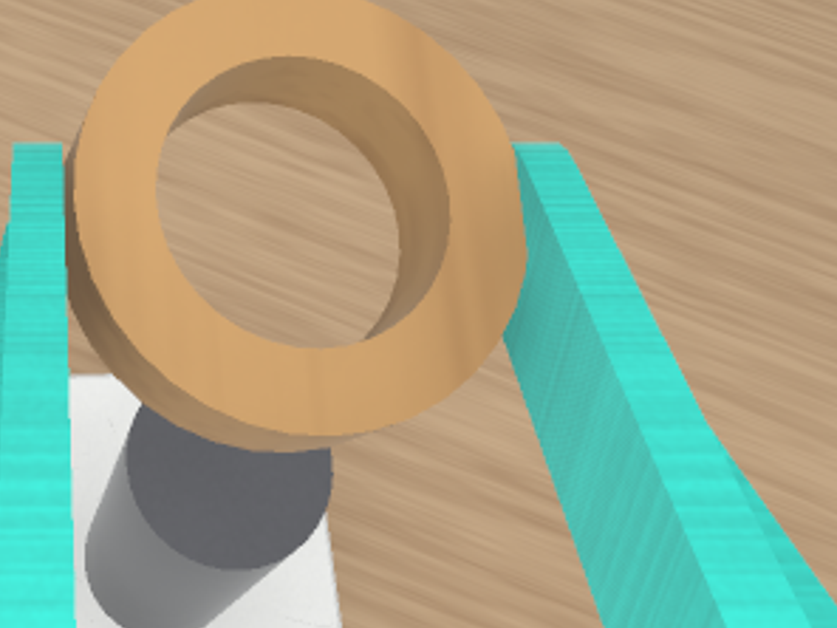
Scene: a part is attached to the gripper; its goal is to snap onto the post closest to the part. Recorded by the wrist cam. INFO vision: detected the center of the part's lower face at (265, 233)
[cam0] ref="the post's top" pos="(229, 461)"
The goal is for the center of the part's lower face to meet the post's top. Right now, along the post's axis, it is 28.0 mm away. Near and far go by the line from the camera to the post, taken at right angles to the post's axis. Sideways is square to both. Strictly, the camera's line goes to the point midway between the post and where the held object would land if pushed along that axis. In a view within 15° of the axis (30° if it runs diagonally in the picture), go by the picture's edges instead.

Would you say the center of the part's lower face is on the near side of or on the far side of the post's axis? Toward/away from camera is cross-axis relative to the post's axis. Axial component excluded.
Far side
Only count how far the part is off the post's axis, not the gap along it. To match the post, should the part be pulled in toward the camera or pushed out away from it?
Pulled in
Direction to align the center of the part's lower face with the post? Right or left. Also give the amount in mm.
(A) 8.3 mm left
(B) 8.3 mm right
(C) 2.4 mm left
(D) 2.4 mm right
B
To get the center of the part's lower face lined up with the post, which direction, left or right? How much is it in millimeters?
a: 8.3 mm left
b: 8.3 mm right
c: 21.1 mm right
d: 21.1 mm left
b
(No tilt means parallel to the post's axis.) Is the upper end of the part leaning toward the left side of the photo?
No
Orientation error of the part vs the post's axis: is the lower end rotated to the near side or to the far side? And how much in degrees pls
3° to the far side
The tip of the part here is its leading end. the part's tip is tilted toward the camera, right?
no
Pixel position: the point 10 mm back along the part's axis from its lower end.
(295, 205)
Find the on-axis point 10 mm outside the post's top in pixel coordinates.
(245, 440)
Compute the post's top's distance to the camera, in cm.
16.5 cm
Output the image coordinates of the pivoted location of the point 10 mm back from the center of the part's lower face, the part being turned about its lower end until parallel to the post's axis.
(285, 193)
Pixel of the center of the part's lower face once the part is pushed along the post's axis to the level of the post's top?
(220, 322)
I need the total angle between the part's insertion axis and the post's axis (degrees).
8
